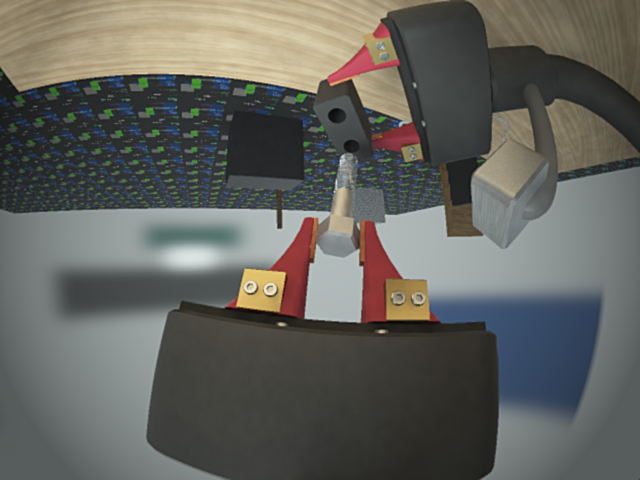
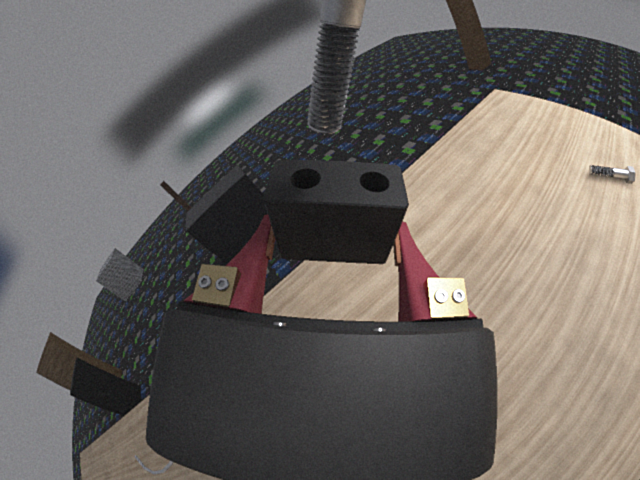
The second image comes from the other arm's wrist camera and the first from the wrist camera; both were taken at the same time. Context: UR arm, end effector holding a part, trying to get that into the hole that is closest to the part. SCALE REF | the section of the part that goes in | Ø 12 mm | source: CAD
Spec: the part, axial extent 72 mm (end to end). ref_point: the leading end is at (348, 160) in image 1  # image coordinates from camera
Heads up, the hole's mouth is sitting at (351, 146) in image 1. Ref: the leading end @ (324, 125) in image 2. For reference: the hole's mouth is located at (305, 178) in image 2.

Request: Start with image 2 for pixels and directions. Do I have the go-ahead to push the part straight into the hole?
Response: No. Swing the part's tail end 7.8 deg to the left, pivoting on its leading end. Move the part 8 mm to the left and 2 mm further from the camera. Then guide it straight in.
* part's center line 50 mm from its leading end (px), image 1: (341, 212)
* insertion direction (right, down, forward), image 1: [0.09, -0.85, 0.52]
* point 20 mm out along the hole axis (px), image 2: (302, 138)
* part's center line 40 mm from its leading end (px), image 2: (342, 11)
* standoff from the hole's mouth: 26 mm
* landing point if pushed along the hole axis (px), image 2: (324, 180)
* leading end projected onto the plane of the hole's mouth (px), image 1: (349, 138)
